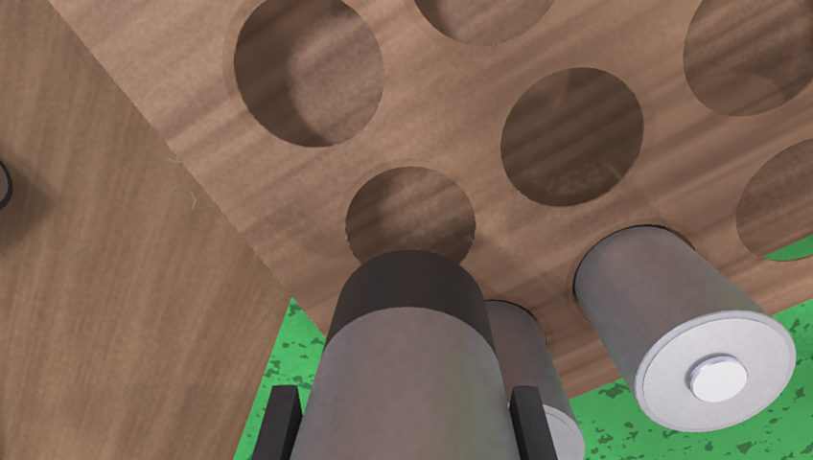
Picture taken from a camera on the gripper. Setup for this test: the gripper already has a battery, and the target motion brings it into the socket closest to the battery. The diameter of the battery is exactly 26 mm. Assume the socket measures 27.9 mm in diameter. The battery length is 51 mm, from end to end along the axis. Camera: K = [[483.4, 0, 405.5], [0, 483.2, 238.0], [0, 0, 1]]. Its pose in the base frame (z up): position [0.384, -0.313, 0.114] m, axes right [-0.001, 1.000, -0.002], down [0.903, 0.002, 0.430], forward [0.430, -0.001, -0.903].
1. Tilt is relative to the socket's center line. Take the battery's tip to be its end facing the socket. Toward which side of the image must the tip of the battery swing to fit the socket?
Left
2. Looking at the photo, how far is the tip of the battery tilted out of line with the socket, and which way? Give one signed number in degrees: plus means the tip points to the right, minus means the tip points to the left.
2°
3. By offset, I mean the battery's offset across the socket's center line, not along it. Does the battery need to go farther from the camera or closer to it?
Closer to the camera, by 5.8 mm.
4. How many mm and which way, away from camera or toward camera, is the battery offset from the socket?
5.8 mm away from the camera.
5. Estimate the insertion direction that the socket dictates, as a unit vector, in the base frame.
[0.00, 0.00, -1.00]
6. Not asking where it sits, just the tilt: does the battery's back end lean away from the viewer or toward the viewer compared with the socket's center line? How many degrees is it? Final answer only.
1° toward
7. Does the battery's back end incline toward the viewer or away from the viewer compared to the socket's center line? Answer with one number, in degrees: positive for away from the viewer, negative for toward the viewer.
-1
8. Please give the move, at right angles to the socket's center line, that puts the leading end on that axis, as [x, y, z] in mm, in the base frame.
[-5.8, 0.0, 0.0]
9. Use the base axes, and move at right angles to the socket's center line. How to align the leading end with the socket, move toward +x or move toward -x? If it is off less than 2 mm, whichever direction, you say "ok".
-x
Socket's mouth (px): [410, 230]
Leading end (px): [411, 315]
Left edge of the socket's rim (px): [345, 231]
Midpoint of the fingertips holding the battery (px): [405, 416]
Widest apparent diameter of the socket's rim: 131 px
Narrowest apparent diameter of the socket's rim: 119 px
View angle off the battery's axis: 33°
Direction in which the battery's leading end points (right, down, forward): [0.03, -0.41, 0.91]
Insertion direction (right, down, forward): [0.00, -0.43, 0.90]
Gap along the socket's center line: 22.8 mm
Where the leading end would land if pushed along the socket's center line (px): [410, 255]
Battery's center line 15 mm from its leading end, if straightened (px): [412, 374]
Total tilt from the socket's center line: 2°
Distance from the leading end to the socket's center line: 5.8 mm
